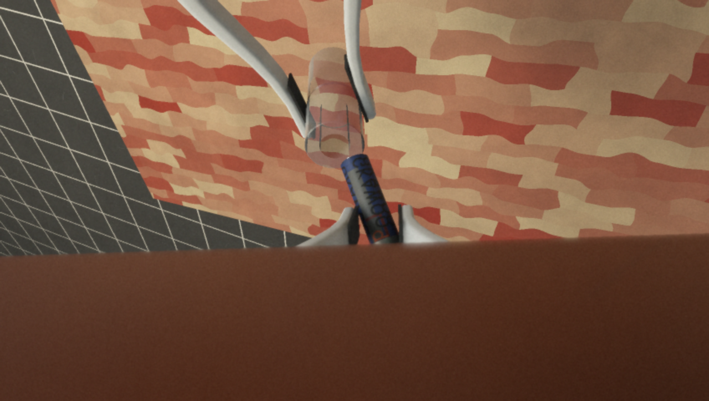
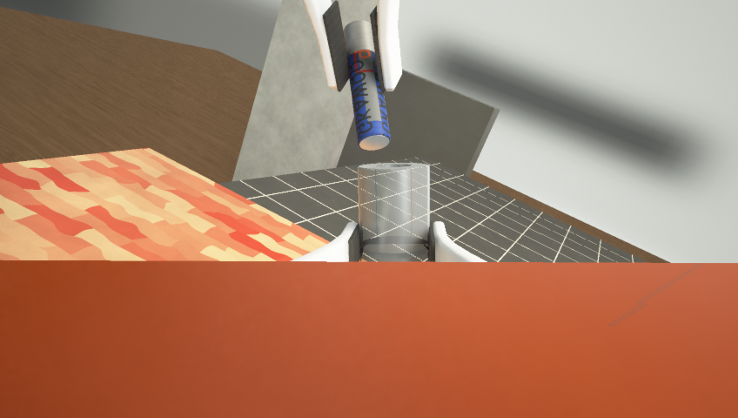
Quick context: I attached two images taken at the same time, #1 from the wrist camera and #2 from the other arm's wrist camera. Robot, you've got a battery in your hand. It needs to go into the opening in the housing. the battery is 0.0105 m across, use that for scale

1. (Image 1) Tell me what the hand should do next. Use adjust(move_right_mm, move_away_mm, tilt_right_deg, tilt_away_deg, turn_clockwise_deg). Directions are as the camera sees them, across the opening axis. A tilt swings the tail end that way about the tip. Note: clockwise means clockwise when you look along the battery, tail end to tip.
adjust(-6.8, -1.5, -17, -26, 0)
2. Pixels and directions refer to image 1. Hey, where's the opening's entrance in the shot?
(334, 146)
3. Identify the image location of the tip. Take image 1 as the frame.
(354, 160)
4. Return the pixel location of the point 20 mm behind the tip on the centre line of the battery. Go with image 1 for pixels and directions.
(373, 210)
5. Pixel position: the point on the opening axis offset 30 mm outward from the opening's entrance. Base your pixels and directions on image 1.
(335, 204)
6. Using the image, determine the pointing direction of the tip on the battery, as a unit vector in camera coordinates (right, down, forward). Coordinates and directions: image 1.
[-0.33, -0.89, 0.31]
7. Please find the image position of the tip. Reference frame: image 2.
(374, 143)
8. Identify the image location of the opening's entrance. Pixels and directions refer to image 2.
(393, 165)
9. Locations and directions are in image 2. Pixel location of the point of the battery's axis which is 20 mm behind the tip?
(366, 89)
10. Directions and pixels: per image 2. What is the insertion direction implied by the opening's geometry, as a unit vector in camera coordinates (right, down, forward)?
[0.02, 0.98, 0.18]
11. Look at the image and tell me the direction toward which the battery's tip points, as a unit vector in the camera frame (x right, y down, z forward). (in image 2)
[0.12, 0.93, -0.34]
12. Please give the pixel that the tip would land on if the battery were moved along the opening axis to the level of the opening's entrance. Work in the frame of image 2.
(374, 164)
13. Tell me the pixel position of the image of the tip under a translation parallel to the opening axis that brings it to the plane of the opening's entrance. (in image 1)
(353, 148)
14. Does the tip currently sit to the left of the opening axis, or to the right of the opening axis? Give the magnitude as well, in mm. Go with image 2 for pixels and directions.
6 mm left
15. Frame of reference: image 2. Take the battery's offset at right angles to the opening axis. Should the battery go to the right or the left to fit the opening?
It should go to the right.
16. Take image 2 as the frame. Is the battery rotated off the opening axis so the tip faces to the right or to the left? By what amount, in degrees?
6.7° right
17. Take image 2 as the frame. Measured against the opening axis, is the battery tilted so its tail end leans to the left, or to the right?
Left
